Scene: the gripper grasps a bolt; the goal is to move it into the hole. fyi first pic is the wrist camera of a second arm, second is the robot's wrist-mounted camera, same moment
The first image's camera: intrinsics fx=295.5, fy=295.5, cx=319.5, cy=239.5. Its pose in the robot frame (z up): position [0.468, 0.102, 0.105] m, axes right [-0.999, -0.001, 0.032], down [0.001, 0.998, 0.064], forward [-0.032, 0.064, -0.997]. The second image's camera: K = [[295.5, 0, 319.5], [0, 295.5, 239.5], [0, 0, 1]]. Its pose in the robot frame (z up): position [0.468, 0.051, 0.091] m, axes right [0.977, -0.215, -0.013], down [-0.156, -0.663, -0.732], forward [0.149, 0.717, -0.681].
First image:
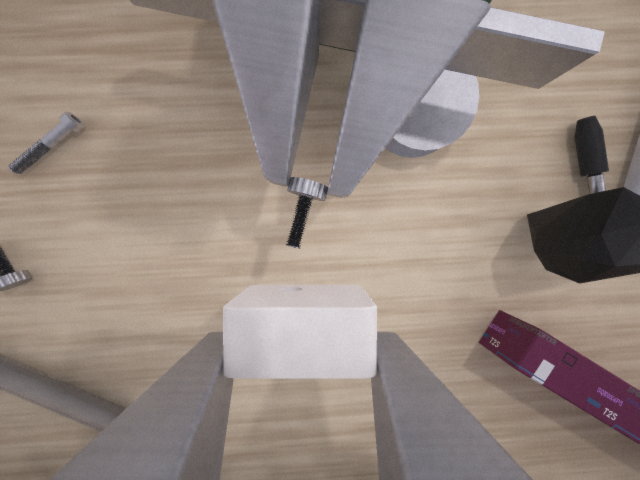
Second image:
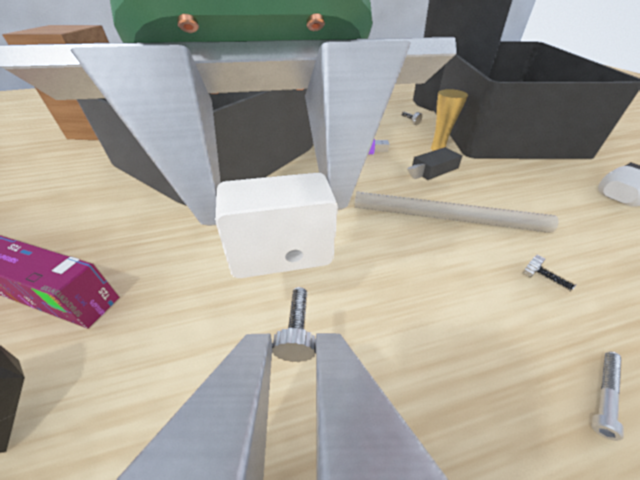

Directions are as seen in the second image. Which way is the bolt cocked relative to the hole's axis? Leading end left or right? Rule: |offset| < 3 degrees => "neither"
Right

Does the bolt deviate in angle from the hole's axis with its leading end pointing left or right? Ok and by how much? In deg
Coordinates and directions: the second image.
Right, 14.6 degrees
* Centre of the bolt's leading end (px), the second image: [300, 291]
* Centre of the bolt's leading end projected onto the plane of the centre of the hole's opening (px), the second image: [294, 262]
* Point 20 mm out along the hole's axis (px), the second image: [304, 305]
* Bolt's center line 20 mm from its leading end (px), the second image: [293, 352]
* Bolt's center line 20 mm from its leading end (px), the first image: [309, 183]
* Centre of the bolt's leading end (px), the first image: [292, 246]
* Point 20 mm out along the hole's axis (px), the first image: [291, 221]

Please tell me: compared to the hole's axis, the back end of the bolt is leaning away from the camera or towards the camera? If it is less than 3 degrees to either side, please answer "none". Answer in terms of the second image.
none
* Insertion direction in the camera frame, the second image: [-0.22, -0.69, 0.69]
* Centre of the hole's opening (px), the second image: [294, 256]
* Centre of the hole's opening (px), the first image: [291, 289]

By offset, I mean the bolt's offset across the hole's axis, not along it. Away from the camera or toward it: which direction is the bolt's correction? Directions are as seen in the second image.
Toward the camera.
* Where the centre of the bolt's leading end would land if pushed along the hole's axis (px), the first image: [293, 286]
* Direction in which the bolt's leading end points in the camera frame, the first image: [-0.25, 0.97, 0.03]

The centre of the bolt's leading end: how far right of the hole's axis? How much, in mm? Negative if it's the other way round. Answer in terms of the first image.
+0.5
